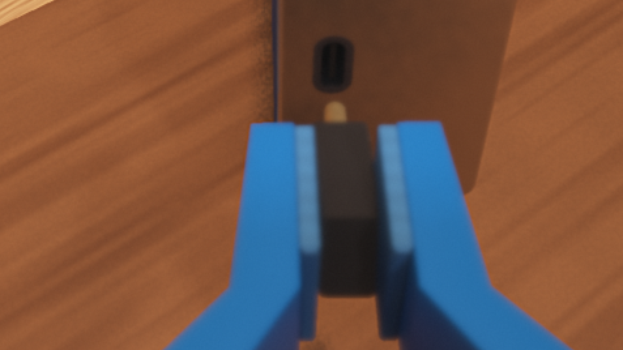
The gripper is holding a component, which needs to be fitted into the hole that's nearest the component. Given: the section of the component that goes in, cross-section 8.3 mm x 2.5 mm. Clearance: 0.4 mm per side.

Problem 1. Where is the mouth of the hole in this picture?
(333, 65)
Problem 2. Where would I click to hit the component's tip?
(334, 129)
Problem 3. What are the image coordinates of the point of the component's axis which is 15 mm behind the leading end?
(342, 201)
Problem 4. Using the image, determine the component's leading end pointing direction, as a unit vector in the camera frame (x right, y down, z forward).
[0.04, -0.44, 0.90]
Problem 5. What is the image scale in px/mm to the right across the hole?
7.4
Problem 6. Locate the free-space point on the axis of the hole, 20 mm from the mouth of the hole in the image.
(342, 184)
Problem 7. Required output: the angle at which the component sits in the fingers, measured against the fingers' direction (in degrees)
18.1°
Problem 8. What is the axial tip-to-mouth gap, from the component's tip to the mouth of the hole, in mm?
13.0 mm
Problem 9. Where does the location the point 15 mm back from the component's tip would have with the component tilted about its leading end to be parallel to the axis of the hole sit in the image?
(341, 230)
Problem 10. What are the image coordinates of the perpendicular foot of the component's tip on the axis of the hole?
(338, 139)
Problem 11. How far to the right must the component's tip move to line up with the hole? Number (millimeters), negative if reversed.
0.5
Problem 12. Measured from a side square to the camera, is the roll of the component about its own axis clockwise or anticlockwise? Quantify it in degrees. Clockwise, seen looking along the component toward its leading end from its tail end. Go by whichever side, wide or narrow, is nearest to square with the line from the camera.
clockwise, 6.5°
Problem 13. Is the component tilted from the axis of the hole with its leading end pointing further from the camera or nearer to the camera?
further
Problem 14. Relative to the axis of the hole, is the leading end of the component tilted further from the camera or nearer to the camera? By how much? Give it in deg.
further, 18.1°
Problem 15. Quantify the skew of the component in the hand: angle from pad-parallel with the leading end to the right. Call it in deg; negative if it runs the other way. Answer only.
0.5
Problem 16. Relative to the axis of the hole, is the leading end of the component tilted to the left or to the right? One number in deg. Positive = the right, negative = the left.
-1.1
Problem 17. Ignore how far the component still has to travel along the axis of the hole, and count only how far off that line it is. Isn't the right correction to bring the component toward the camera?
No
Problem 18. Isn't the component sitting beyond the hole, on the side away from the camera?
No
